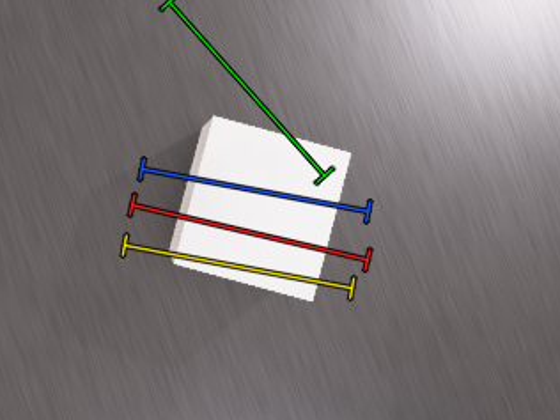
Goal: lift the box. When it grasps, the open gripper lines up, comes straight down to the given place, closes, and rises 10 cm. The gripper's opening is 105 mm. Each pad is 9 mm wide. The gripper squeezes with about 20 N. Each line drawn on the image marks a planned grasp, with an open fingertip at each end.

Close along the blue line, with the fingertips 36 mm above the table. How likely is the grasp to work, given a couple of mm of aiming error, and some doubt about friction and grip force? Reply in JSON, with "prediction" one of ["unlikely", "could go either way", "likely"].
{"prediction": "likely"}
